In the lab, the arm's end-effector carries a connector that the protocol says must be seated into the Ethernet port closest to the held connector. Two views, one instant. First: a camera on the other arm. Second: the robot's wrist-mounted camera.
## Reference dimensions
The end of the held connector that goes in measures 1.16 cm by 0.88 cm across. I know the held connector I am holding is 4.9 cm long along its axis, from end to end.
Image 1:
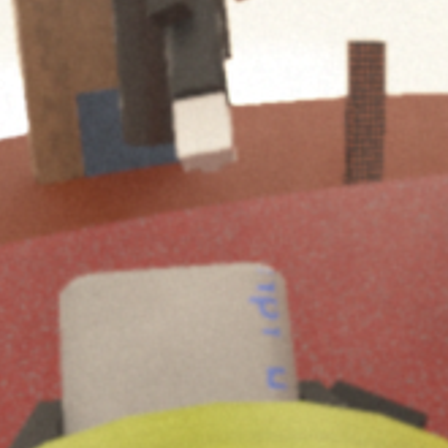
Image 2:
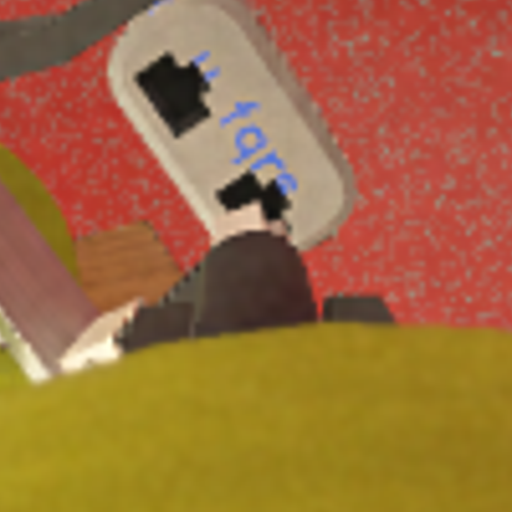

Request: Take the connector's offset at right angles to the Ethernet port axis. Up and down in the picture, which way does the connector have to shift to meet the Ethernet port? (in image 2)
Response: Down

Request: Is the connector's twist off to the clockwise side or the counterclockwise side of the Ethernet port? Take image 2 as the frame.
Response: clockwise

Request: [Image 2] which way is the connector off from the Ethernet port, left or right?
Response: left

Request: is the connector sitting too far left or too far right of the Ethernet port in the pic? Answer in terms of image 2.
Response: too far left

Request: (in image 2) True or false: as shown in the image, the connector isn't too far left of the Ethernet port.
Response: False
